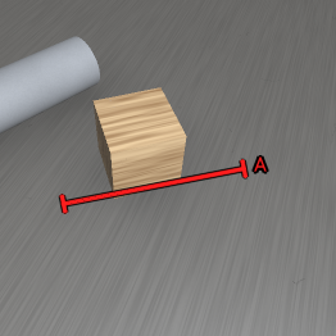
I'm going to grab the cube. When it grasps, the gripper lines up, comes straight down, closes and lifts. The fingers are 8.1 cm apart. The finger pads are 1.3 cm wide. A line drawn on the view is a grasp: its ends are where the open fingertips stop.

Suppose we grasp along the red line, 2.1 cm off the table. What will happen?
The fingers miss it, and close on air.
